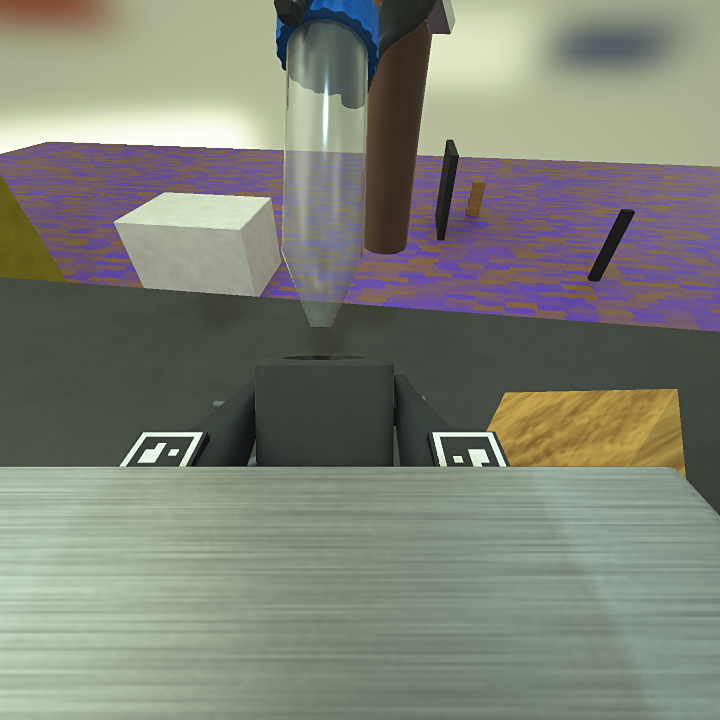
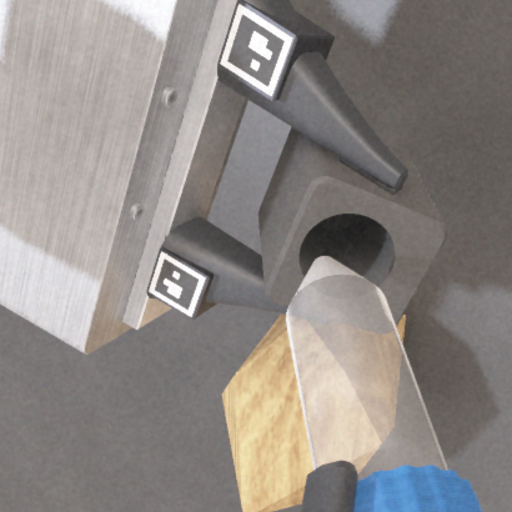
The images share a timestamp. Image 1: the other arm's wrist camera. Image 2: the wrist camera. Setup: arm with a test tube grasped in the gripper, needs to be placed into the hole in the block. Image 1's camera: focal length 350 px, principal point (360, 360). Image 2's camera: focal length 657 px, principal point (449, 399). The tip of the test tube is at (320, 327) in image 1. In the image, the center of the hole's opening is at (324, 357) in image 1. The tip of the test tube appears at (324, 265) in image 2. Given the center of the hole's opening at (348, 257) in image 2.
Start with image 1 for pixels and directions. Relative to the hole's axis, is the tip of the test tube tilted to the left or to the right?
Left

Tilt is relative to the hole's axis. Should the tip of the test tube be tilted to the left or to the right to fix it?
The tip should be tilted to the right.

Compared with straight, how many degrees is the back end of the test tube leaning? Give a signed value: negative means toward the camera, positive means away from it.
+2.9°

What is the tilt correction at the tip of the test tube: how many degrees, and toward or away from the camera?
2.9° away from the camera

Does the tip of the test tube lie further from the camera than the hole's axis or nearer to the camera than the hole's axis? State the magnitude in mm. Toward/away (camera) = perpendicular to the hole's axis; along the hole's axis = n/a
8.4 mm nearer

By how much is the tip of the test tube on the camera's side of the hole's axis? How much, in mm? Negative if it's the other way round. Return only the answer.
8.4
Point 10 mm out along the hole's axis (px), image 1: (324, 327)
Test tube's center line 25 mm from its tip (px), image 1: (323, 246)
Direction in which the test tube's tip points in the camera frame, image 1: [-0.03, 1.00, 0.01]
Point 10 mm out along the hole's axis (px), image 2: (353, 276)
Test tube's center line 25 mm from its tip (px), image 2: (340, 323)
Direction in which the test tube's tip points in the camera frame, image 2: [-0.28, -0.69, 0.66]
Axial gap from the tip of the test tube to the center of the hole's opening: 9.9 mm
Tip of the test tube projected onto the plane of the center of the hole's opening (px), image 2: (320, 247)
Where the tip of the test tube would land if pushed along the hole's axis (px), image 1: (321, 359)
